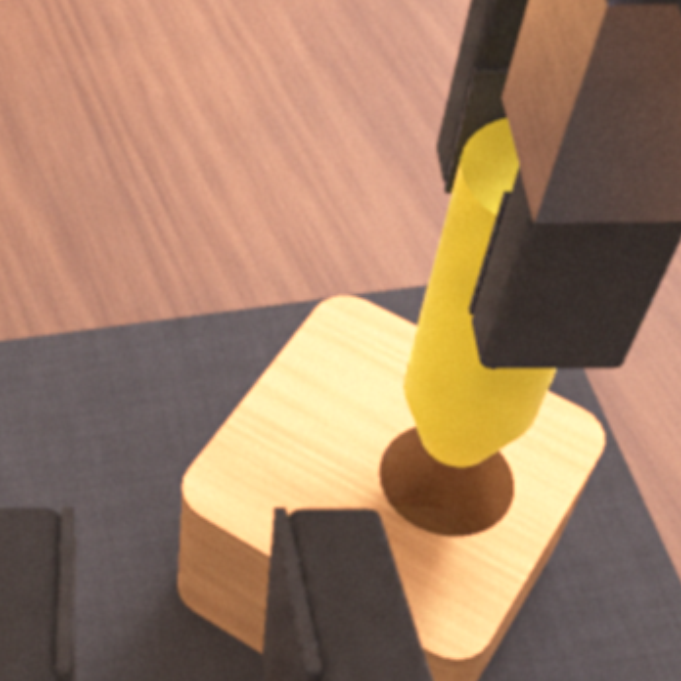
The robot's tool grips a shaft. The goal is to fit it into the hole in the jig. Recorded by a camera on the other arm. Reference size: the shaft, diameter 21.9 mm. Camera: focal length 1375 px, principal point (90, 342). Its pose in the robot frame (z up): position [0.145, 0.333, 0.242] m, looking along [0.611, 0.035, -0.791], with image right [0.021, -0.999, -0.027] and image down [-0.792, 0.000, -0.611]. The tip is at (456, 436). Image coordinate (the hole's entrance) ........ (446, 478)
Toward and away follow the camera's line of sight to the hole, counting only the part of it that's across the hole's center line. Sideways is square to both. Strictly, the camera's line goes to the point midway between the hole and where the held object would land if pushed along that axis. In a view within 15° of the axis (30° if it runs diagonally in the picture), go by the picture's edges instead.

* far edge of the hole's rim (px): (463, 427)
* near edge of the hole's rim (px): (428, 532)
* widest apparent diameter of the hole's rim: 139 px
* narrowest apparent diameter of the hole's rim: 110 px
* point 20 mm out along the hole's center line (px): (468, 412)
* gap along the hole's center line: 7.3 mm
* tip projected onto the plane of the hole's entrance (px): (448, 459)
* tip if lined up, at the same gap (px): (454, 455)

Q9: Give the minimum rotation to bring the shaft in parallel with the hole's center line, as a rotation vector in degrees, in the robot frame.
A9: [0, 0, 0]

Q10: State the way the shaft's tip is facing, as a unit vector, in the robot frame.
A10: [0.00, 0.00, -1.00]

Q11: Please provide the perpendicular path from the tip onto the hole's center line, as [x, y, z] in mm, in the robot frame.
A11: [-3.8, 0.9, 0.0]

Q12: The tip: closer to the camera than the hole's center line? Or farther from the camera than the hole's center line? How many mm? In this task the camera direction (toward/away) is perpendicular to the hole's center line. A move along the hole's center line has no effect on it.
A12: farther, 3.9 mm

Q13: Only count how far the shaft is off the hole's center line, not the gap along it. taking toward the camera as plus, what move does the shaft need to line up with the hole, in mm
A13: +3.9 mm

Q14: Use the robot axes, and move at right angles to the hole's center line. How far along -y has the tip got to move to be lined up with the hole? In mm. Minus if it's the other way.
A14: -0.9
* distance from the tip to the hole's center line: 3.9 mm
